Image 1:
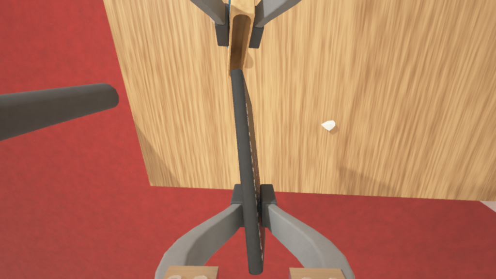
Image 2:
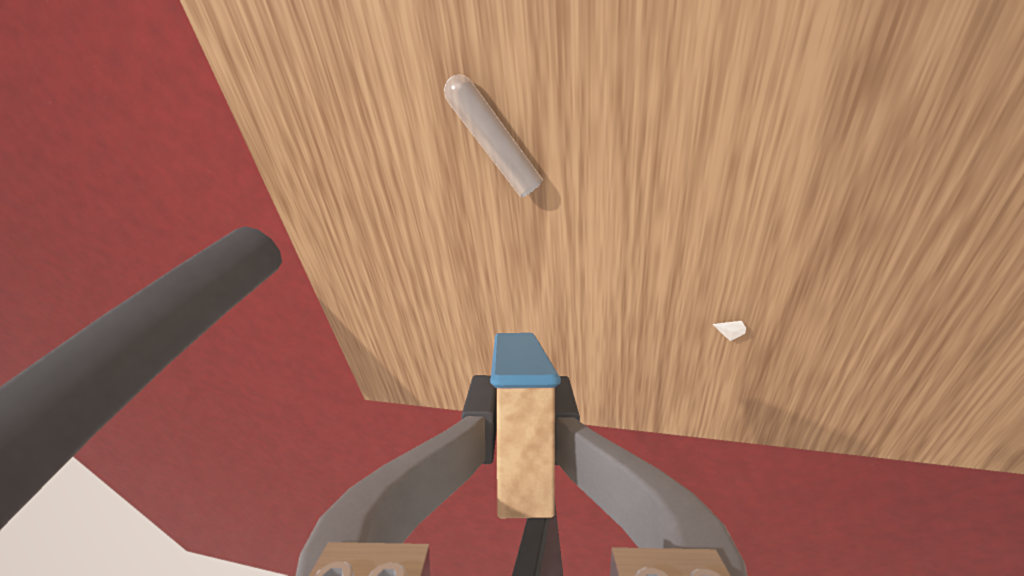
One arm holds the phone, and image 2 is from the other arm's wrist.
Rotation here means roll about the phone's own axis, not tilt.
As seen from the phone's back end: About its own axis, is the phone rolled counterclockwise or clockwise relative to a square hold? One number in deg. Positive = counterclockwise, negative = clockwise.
+5

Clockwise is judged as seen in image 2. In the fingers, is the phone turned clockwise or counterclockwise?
Clockwise

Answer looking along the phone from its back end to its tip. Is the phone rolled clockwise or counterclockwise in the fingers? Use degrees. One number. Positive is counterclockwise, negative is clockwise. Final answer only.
+5

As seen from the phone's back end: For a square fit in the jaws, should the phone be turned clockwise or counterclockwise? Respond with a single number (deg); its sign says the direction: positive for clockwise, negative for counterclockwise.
+5
